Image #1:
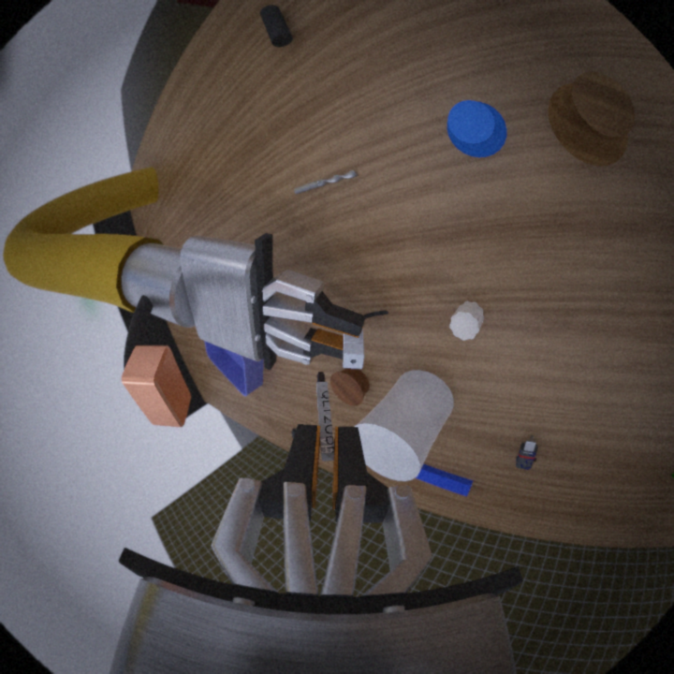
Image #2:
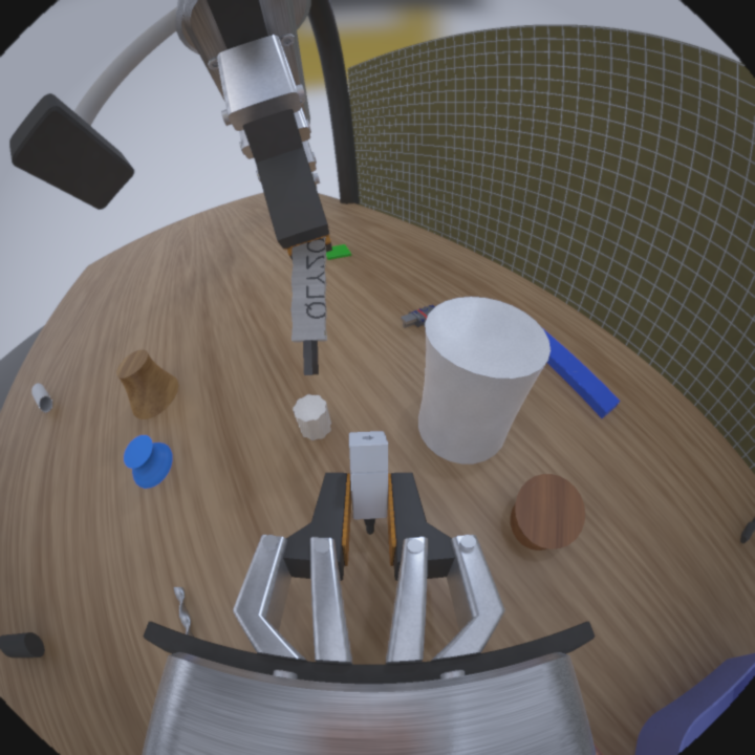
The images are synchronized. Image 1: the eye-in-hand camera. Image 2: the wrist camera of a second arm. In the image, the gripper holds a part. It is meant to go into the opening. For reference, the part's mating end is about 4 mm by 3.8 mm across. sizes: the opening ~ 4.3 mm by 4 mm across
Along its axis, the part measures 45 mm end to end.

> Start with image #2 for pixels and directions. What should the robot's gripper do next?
Swing the part's rear end 8° to the near side, pivoting on its tip. Move the part 15.8 mm right and 17.6 mm to the far side. Then guide it straight in.
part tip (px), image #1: (320, 373)
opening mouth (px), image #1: (353, 361)
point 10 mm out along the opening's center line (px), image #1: (353, 374)
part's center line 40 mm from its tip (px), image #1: (327, 446)
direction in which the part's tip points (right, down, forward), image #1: [-0.08, -0.65, 0.75]
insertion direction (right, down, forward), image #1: [0.05, -0.65, 0.76]
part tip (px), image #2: (310, 375)
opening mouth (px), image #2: (367, 437)
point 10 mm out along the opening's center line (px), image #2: (366, 408)
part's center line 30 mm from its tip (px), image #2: (309, 263)
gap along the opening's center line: 24.5 mm
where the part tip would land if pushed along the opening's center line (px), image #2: (316, 461)
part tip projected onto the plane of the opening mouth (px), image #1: (324, 341)
